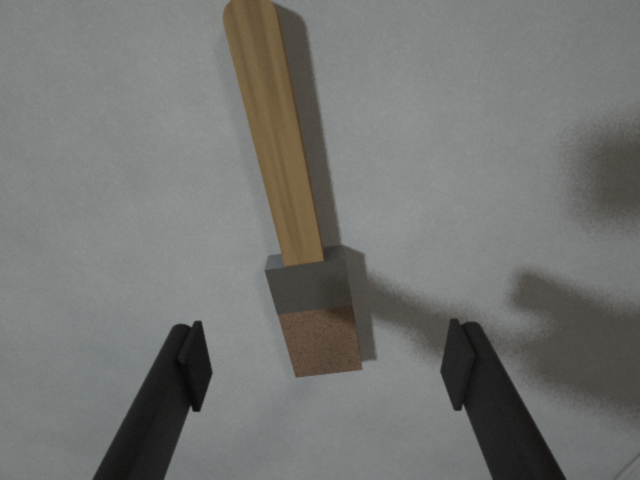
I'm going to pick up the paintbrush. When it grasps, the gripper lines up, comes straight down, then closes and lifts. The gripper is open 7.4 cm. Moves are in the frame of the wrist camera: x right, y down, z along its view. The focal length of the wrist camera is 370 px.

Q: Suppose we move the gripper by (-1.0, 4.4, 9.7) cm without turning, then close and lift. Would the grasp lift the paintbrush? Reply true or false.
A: false
